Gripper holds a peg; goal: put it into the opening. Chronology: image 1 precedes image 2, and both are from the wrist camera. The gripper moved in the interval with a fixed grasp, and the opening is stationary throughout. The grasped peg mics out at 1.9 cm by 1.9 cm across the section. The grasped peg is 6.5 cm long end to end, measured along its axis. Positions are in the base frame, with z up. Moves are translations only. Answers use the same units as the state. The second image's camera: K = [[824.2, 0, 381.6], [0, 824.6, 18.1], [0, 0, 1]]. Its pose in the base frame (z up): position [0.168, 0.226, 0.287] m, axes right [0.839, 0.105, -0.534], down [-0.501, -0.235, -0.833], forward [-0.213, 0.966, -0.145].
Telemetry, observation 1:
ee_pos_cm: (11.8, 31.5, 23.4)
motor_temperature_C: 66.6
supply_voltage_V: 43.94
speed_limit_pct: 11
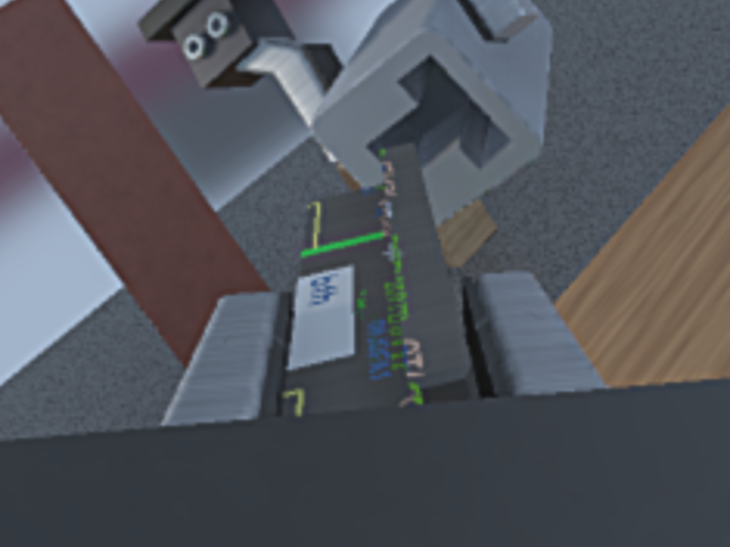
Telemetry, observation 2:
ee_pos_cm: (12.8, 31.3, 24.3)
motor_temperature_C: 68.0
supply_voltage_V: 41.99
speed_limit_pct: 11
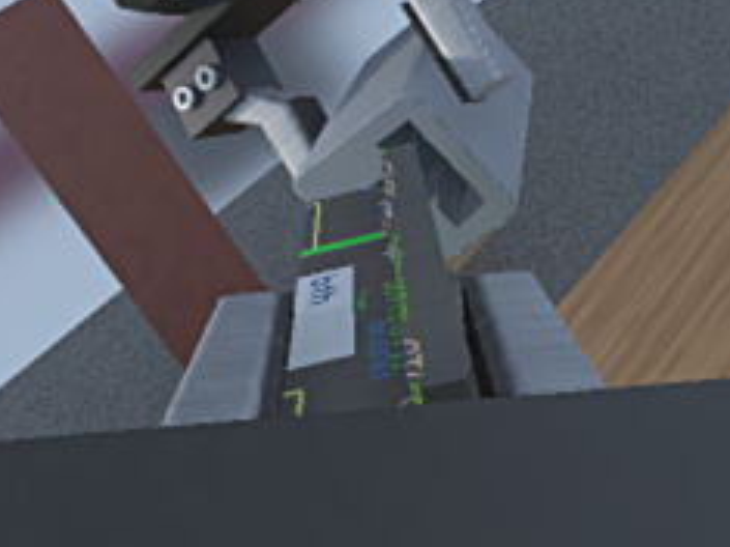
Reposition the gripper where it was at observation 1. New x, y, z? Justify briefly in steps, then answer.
Now at (12.8, 31.3, 24.3)
Move by (-1.0, 0.2, -0.9)
x: 12.8 - 1.0 = 11.8
y: 31.3 + 0.2 = 31.5
z: 24.3 - 0.9 = 23.4
So: (11.8, 31.5, 23.4)
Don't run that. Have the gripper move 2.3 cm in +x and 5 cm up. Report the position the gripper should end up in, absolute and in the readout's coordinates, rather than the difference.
(15.1, 31.3, 29.3)
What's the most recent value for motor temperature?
68.0 C
